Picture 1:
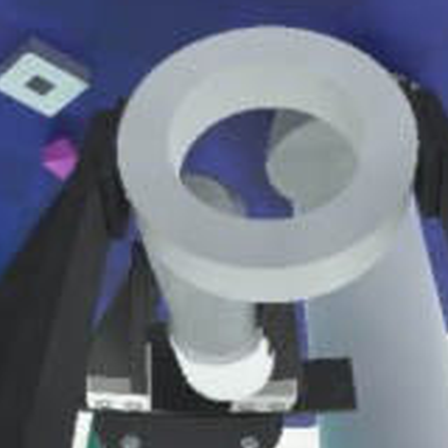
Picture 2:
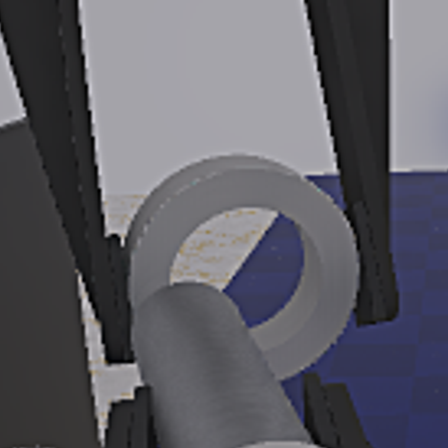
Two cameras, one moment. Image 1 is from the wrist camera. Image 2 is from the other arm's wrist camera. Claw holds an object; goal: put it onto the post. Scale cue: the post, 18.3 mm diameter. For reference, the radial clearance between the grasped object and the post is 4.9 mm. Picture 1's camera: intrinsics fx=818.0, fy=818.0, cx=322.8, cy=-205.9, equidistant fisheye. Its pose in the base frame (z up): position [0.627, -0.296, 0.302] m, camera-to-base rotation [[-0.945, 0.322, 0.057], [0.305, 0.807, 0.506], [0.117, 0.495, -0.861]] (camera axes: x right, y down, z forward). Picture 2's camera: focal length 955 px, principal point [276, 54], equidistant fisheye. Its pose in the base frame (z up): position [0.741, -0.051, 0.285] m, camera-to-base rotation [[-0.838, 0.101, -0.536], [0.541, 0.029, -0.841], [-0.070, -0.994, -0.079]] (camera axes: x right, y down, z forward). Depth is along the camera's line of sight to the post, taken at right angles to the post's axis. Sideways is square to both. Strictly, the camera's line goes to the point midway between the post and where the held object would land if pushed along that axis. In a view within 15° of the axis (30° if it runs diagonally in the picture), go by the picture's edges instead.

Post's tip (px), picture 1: [189, 210]
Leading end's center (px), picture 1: [270, 178]
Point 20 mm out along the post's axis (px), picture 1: [176, 149]
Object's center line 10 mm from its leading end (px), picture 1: [267, 142]
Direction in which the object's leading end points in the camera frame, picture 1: [-0.01, 0.85, 0.52]
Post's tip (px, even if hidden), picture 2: [184, 327]
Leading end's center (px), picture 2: [247, 283]
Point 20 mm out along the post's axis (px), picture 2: [167, 285]
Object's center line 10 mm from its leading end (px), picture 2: [235, 266]
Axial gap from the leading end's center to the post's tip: 12.4 mm
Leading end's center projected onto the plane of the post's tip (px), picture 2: [263, 308]
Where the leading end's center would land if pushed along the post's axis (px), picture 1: [272, 213]
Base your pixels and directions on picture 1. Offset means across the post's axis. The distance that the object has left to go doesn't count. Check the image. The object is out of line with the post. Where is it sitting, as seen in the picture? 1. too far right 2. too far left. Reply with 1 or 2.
1
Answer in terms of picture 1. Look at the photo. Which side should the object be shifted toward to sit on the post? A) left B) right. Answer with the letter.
A
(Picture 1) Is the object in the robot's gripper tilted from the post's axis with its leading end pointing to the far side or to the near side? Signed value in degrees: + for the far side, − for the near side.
-2
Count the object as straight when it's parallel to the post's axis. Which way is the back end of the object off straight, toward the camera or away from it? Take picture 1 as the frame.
Away from the camera, by 2°.
